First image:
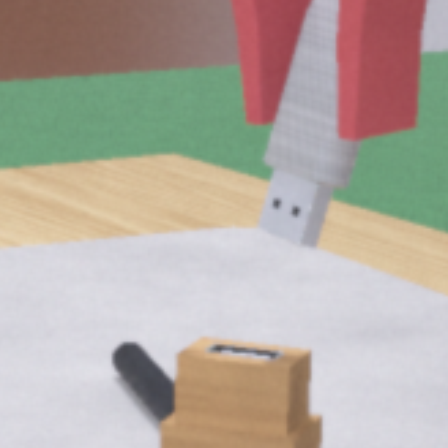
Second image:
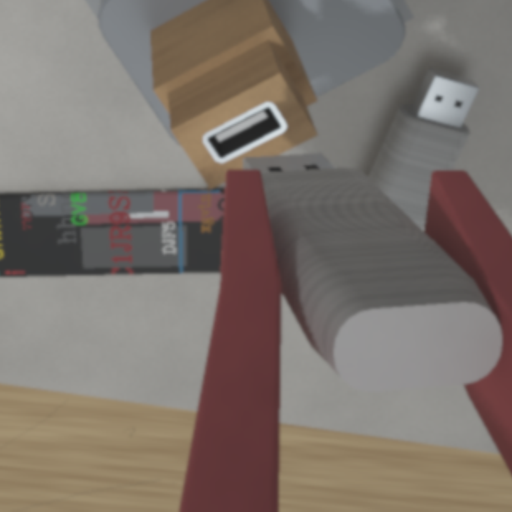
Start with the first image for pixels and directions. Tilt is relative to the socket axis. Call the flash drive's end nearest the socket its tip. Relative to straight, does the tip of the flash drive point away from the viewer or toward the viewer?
toward

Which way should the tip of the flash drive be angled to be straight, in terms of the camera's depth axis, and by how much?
Away from the camera, 5°

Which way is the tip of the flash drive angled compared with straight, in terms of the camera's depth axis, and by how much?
Toward the camera, 5°

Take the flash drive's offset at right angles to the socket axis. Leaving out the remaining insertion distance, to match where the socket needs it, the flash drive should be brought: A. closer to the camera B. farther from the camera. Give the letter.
A

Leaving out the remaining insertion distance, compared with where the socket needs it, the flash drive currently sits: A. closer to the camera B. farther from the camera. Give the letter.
B

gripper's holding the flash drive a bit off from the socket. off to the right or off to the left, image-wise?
to the right

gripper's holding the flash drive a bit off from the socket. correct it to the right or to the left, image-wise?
to the left

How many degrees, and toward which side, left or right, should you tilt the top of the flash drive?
14 degrees, left

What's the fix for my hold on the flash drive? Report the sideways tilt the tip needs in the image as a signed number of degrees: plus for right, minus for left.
14°

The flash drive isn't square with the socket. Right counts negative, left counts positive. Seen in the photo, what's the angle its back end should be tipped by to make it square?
14°
